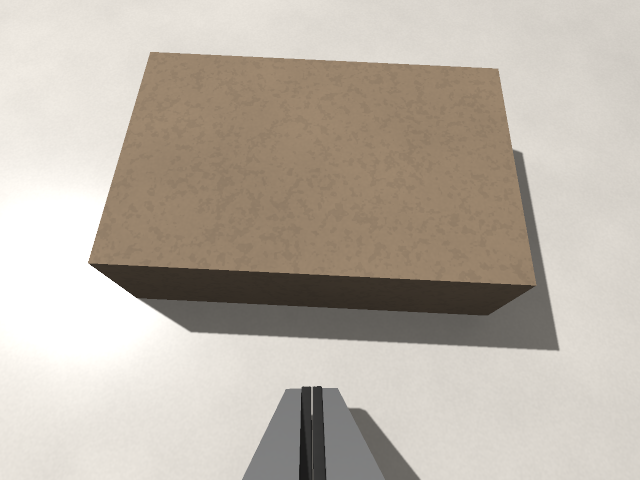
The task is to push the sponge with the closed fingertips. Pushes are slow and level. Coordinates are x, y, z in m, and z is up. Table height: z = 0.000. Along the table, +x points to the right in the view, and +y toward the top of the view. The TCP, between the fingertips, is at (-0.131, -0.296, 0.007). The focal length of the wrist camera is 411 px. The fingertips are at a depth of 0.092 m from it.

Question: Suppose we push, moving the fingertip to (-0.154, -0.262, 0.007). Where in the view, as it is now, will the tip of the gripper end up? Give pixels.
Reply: (225, 260)

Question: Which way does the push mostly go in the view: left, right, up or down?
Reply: up

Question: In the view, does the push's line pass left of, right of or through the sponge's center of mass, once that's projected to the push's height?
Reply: Left of it

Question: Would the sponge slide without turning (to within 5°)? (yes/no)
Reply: no
